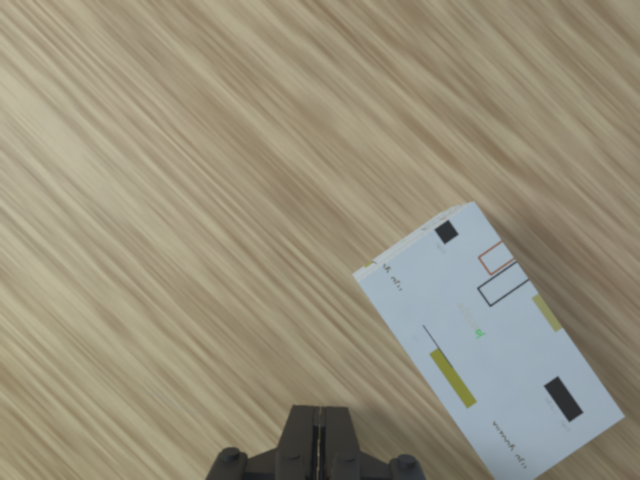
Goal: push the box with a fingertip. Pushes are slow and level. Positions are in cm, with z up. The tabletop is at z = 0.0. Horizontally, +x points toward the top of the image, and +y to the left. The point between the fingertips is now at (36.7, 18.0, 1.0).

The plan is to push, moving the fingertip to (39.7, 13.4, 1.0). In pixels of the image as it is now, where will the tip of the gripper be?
(453, 349)

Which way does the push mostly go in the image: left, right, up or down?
right

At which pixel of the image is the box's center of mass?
(474, 338)

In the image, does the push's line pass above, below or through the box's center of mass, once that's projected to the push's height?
Through it

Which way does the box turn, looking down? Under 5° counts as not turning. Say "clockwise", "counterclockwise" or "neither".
neither
